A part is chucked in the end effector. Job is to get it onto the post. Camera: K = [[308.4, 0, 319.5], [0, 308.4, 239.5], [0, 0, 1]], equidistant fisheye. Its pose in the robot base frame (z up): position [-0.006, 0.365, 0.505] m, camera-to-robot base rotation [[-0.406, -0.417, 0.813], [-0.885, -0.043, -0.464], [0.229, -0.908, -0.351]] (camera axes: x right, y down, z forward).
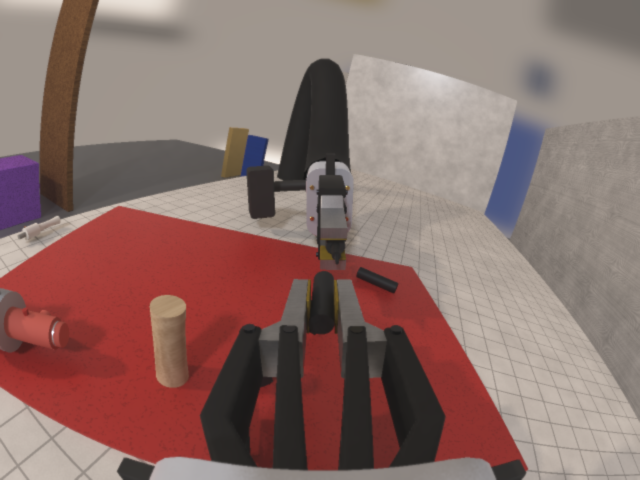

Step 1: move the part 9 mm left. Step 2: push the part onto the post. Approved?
Not yet. That move goes the wrong way. Move the part 9 mm right. Then guide it straight on.
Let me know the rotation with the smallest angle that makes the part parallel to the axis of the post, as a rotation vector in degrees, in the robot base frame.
[0, -1, 2]
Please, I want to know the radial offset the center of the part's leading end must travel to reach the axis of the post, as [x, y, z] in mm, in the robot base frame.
[-3.5, -7.5, 2.3]
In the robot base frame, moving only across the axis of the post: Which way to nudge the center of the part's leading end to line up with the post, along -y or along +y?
-y
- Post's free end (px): (337, 263)
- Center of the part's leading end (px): (323, 279)
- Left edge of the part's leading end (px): (313, 280)
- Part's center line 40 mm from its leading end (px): (321, 320)
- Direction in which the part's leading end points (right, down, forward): [0.04, -0.37, 0.93]
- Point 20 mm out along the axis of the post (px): (338, 278)
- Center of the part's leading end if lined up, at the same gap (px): (338, 279)
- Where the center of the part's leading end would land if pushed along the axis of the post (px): (323, 263)
